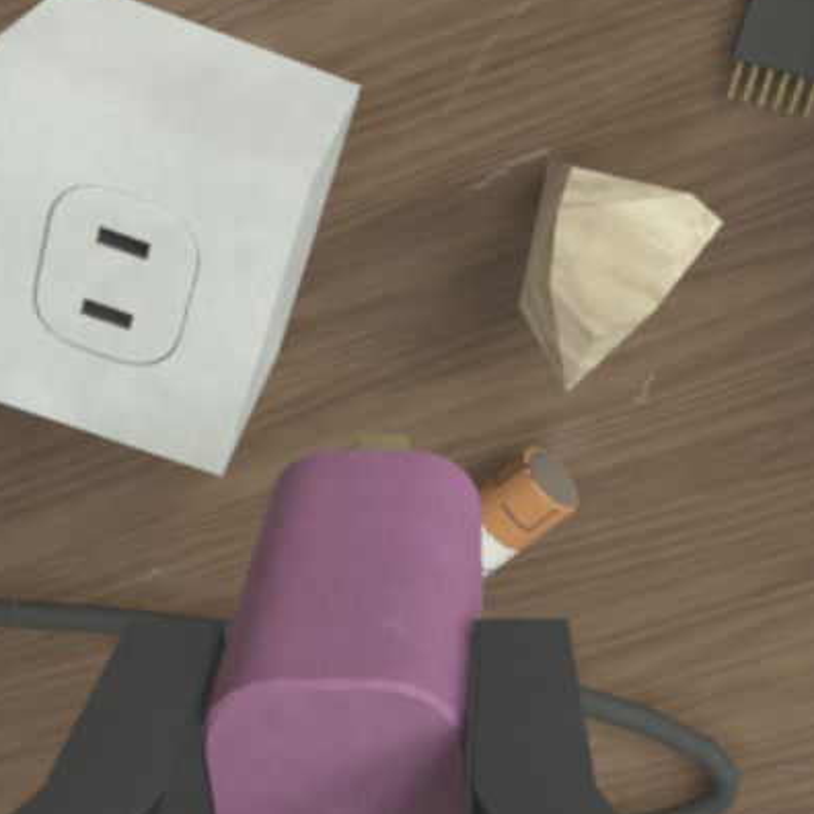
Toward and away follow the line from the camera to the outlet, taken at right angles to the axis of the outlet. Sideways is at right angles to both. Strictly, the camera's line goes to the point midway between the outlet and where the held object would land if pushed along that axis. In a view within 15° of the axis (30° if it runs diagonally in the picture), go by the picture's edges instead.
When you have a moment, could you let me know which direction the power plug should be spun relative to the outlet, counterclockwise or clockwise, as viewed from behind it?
Clockwise
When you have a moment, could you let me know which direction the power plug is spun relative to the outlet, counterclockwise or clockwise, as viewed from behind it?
Counterclockwise
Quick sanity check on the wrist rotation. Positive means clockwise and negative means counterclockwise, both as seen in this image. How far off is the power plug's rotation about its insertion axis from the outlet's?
-21°
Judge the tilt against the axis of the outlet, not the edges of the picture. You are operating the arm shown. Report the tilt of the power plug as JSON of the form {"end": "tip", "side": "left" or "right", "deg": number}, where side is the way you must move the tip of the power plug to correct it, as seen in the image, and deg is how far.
{"end": "tip", "side": "right", "deg": 3}
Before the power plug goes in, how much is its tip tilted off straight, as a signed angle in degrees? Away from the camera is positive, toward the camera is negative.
+4°
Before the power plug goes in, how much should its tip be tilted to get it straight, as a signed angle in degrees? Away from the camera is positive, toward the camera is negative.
-4°
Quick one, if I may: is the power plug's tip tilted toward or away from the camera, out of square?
Away
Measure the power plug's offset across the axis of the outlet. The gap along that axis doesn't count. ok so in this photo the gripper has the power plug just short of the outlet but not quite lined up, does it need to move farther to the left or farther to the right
farther to the left
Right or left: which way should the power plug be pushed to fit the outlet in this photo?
It should be pushed to the left.
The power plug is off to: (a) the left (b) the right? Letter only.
b
